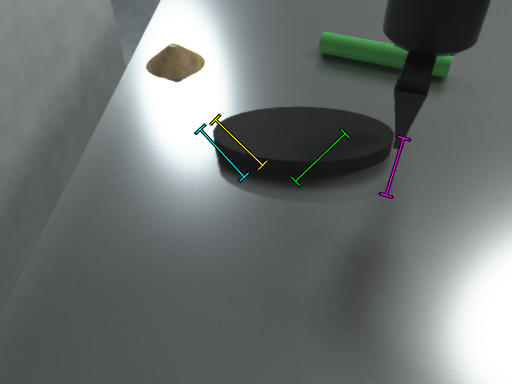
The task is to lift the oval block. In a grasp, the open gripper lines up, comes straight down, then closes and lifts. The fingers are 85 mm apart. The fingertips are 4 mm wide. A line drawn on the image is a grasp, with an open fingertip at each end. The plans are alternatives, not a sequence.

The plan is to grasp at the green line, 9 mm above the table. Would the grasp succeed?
No.

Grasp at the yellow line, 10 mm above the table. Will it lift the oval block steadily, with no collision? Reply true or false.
false

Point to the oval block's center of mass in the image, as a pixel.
(302, 139)
